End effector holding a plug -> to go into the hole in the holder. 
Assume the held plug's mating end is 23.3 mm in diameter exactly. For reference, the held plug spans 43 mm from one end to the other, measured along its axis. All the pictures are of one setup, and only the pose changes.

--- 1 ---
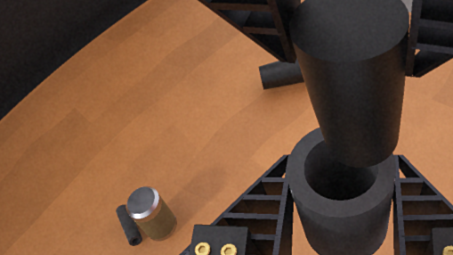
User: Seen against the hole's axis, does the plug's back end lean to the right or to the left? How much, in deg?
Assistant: 4° left
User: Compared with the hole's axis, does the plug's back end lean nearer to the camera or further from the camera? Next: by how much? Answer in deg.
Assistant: 2° nearer
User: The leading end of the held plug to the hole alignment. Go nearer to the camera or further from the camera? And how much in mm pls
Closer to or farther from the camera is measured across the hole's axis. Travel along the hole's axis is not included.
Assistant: 1 mm nearer
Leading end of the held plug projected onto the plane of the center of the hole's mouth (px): (361, 162)

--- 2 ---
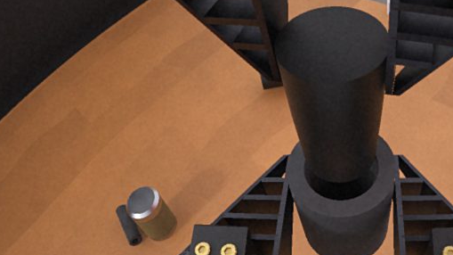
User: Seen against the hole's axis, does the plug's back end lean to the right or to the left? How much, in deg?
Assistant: 0°
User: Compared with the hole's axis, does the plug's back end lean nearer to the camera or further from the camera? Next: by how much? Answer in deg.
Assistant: 0°
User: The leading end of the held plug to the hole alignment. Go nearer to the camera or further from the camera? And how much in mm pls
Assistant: 0 mm
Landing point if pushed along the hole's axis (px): (341, 166)

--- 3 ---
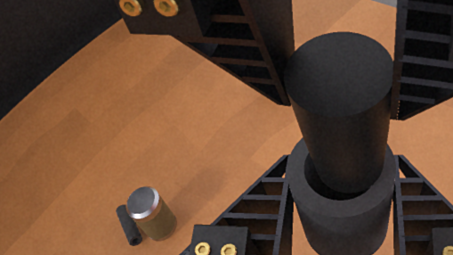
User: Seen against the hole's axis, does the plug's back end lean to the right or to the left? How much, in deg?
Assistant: 2° left
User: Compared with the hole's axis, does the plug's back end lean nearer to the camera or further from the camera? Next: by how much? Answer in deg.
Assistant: 4° nearer
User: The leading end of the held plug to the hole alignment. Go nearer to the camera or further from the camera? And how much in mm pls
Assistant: 0 mm
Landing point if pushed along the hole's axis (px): (349, 165)
